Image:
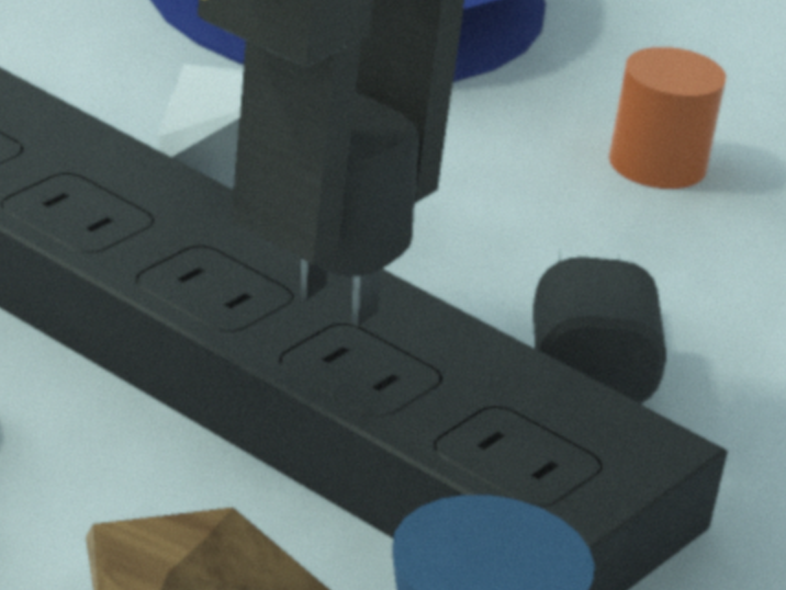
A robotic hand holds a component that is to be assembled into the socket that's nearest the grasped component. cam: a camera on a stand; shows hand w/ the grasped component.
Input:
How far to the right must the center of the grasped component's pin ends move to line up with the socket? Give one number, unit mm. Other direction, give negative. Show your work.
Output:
Tip at (339, 306), socket at (360, 368)
Gap along the axis ≈ 9.5 mm
Pushed straight in, it lands at (334, 347)
Its miss has a component of 28.8 px to the left
Scale that way ≈ 5.14 px/mm
Offset = 28.8 / 5.14 = 5.6 mm
So: 5.6
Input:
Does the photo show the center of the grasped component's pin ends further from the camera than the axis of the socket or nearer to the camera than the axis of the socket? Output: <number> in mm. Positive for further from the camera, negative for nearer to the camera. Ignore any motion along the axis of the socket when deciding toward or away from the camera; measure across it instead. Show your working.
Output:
Tip at (339, 306), socket at (360, 368)
Gap along the axis ≈ 9.5 mm
Pushed straight in, it lands at (334, 347)
Its miss has a component of 18.2 px further from the camera
Scale that way ≈ 2.86 px/mm
Offset = 18.2 / 2.86 = 6.4 mm
So: 6.4
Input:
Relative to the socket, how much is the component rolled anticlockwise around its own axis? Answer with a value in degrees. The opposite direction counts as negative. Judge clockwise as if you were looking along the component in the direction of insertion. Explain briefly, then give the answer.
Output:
Across its tip, its midline runs from (310, 291) to (367, 320)
Matched to the socket, that would run from (311, 291) to (367, 321)
So it's rolled about 2° anticlockwise
So: 2
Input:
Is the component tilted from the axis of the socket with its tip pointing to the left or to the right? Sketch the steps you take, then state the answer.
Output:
Tip at (339, 306)
20 mm back along its center line: (342, 220)
If it were straight, that would be at (349, 216)
The difference has a component of 6.7 px to the left
At about 5.32 px/mm, that's 6.7 / 5.32 = 1.3 mm
Its tail end leans asin(1.3 / 20) = 4° that way, so its tip points to the right
So: right
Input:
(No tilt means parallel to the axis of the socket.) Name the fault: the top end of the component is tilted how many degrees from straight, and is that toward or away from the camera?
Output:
5 degrees toward the camera
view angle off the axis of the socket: 56 deg
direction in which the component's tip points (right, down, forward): [-0.03, 0.71, 0.70]
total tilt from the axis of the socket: 6 deg
